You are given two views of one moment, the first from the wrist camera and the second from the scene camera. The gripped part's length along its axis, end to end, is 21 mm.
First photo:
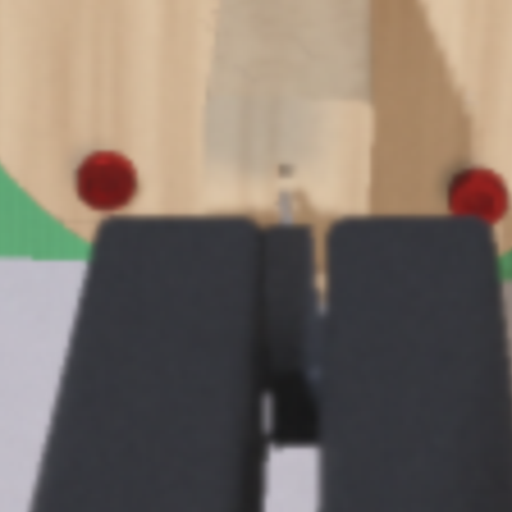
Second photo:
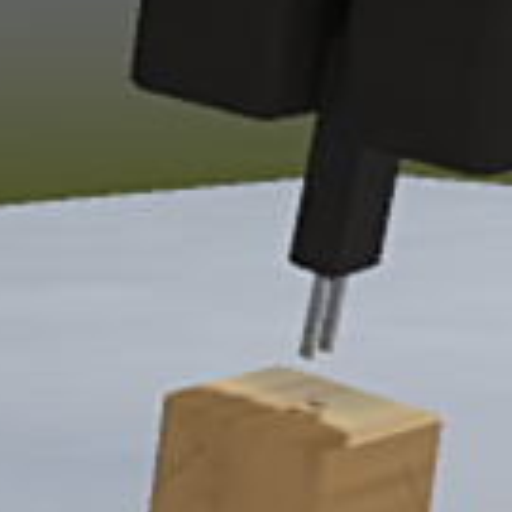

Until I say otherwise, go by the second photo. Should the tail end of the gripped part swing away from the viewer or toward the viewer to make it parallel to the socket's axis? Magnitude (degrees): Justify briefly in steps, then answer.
If it were straight, the gripped part would be seen about 76° from end-on
It's seen about 73° from end-on
Its tail end leans 76 - 73 = 3° toward the viewer, so its leading end points away from the viewer
Answer: 3 degrees away
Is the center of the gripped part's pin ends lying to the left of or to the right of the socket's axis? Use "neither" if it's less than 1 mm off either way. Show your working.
Leading end at (315, 353), socket at (304, 406)
Gap along the axis ≈ 3.4 mm
Pushed straight in, it lands at (308, 406)
Its miss has a component of 3.9 px to the right
Scale that way ≈ 15.74 px/mm
Offset = 3.9 / 15.74 = 0.2 mm
Answer: neither
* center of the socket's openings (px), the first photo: (285, 186)
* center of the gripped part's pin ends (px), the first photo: (284, 208)
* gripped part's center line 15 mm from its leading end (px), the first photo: (294, 345)
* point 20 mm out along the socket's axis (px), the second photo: (346, 100)
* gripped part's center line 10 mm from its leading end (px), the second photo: (345, 204)
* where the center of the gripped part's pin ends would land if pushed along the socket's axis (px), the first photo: (286, 181)
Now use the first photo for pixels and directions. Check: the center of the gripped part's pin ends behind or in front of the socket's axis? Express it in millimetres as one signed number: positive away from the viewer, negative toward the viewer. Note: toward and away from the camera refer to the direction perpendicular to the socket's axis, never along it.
-0.5
